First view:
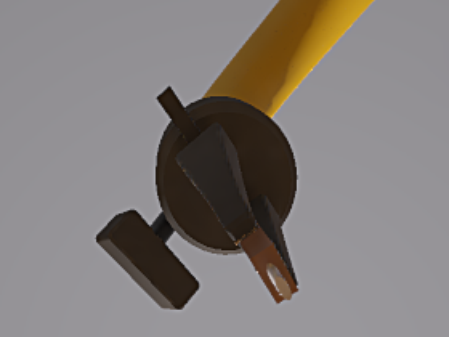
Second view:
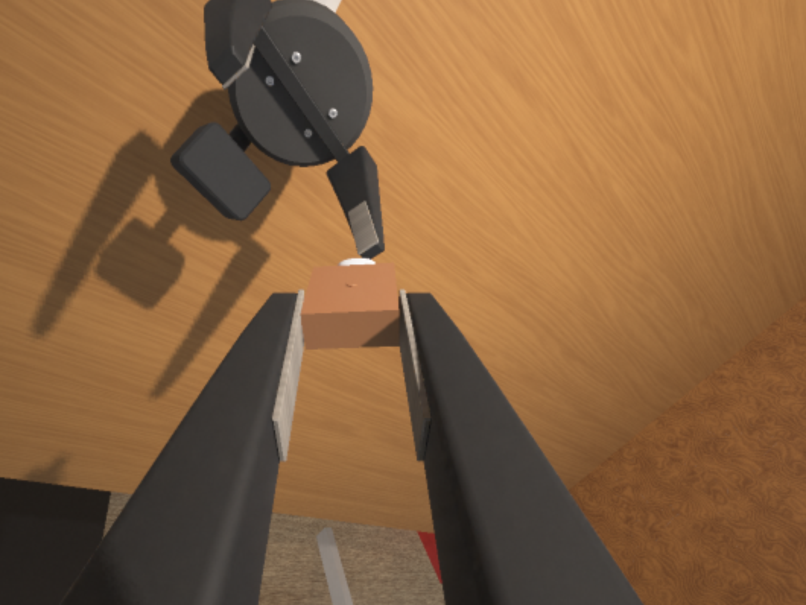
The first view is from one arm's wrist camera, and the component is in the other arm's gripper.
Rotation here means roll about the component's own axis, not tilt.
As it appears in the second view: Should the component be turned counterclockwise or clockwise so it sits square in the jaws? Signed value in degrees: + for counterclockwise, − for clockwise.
-4.6
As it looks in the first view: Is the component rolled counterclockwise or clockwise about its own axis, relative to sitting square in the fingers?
clockwise
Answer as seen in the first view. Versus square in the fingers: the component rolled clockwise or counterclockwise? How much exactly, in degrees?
clockwise, 4.6°
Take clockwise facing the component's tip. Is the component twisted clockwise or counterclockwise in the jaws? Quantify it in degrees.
clockwise, 4.6°
